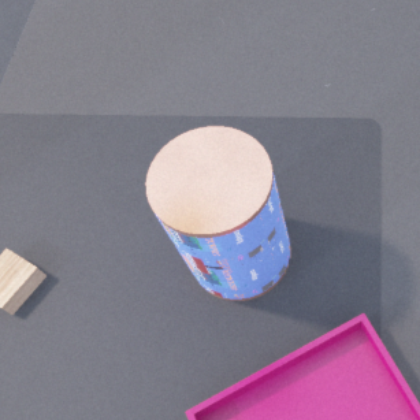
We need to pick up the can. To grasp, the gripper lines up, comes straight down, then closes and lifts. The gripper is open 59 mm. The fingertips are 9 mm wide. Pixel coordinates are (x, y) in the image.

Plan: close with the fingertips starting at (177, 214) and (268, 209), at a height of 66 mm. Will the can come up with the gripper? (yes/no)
no
